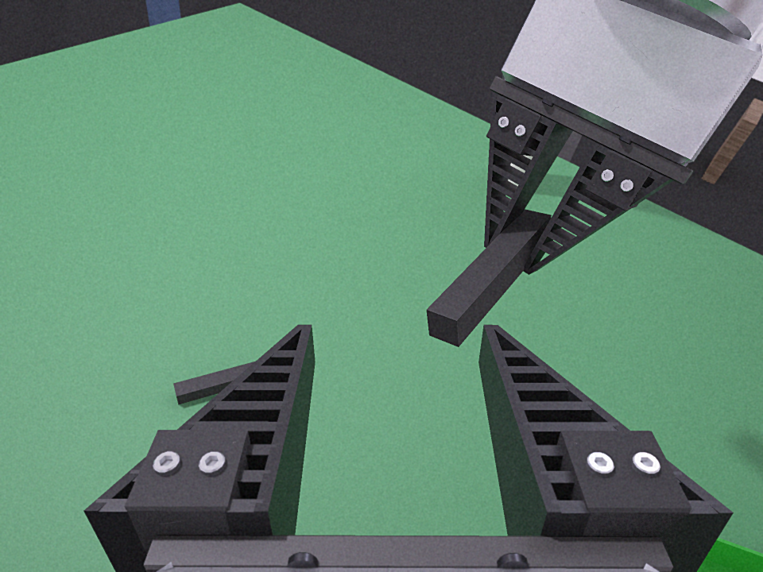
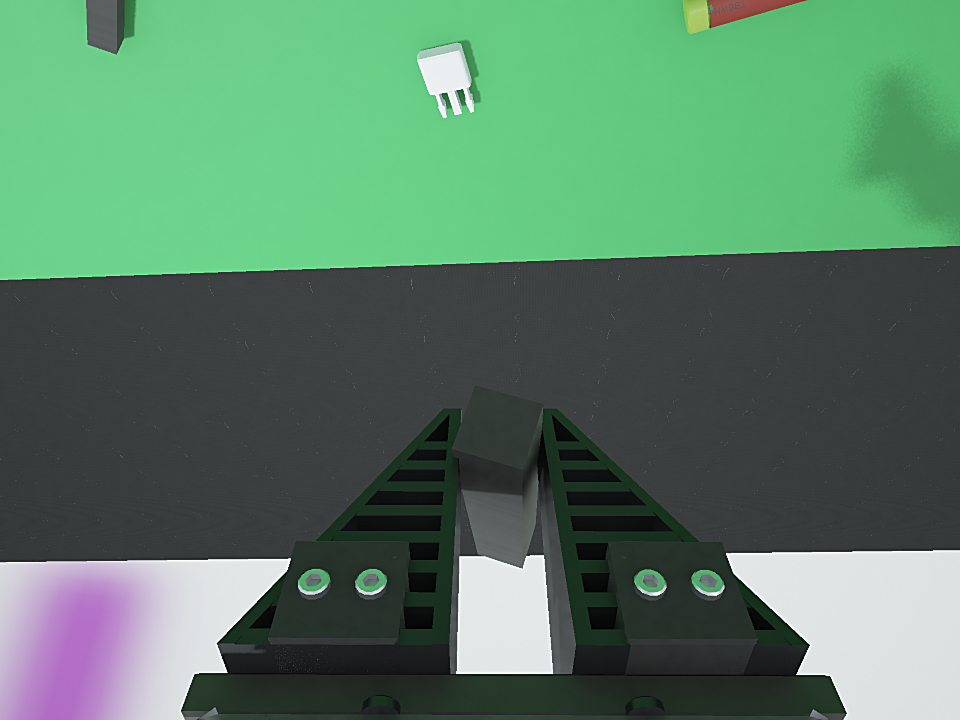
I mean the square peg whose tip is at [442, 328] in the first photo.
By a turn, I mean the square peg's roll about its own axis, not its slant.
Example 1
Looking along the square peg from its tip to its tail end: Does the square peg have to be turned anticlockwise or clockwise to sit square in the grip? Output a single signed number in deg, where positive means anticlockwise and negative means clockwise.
-18

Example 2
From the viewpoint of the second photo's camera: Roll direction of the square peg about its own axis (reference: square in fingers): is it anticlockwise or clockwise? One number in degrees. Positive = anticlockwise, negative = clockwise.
-18
